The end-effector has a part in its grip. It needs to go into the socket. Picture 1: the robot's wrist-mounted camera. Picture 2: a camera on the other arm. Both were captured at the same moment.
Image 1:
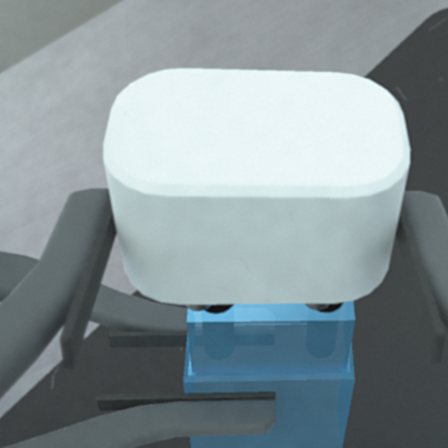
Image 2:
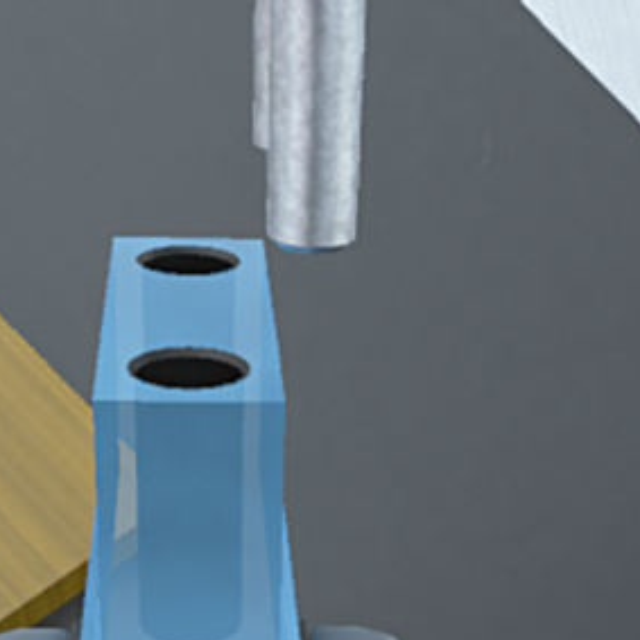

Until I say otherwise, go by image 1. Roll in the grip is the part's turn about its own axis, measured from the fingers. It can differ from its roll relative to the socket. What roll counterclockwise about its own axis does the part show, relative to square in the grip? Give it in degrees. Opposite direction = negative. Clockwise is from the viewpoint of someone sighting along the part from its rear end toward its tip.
0.0
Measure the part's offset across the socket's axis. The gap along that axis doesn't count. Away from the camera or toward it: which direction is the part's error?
Toward the camera.
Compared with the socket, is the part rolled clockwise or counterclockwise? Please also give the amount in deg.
0.0°
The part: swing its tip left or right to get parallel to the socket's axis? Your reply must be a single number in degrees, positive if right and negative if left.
0.0
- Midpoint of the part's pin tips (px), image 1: (258, 301)
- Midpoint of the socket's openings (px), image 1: (271, 298)
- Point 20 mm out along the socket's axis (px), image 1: (274, 222)
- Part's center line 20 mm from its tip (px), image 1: (259, 219)
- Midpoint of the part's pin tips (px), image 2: (299, 193)
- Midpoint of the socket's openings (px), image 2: (188, 309)
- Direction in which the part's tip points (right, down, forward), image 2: [-0.05, 0.88, 0.47]
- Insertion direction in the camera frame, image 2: [-0.05, 0.88, 0.47]
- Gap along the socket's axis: 7.4 mm
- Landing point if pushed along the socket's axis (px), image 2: (296, 324)
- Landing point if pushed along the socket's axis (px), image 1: (258, 327)
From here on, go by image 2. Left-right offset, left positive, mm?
-6.1 mm
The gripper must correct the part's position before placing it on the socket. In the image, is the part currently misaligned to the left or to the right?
To the right
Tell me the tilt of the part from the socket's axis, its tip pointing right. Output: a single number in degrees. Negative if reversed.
0.0
